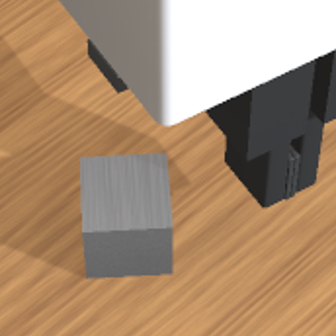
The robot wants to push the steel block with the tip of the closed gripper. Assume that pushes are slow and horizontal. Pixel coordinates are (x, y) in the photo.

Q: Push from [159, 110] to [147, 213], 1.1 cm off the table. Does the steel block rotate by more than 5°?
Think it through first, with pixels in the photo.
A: In the photo, it goes mostly down.
The center of mass is at [126, 216].
The push's line passes right of the center of mass.
Pushing down, right of the center of mass, turns it clockwise.
Answer: Yes
